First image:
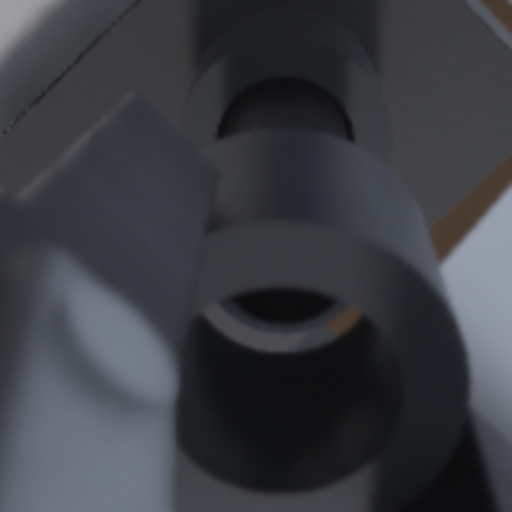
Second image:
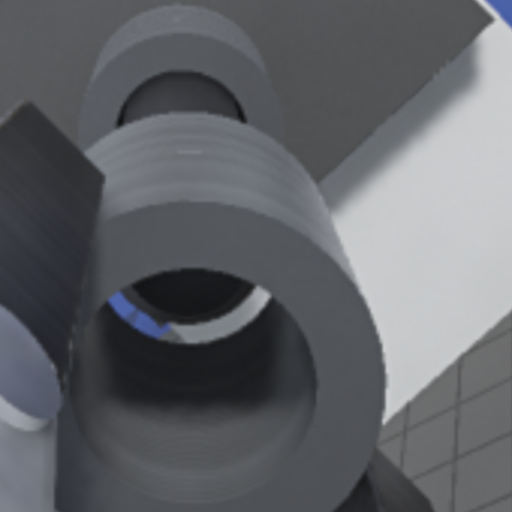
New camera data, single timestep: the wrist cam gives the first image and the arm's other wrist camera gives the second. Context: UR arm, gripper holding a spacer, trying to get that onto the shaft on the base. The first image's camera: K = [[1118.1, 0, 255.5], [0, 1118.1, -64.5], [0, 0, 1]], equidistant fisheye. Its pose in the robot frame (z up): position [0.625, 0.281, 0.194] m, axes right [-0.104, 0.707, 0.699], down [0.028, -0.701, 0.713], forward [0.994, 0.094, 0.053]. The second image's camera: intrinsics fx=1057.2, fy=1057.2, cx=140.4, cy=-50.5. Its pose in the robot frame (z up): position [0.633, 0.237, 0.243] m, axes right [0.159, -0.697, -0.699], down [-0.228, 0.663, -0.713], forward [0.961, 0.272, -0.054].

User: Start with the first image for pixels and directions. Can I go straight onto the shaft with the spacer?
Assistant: Yes. It's lined up and straight, so slide it straight on.
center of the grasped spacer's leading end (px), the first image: [282, 268]
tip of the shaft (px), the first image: [284, 266]
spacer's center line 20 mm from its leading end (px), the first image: [281, 393]
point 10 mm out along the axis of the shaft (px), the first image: [283, 321]
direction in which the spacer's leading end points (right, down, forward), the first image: [0.03, -0.10, 0.99]
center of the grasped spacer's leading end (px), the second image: [187, 253]
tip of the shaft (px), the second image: [186, 253]
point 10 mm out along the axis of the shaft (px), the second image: [188, 309]
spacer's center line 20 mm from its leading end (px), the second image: [192, 384]
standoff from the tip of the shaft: 0 mm
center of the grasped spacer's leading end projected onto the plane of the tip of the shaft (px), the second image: [187, 252]
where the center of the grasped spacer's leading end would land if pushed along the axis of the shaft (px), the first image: [282, 267]
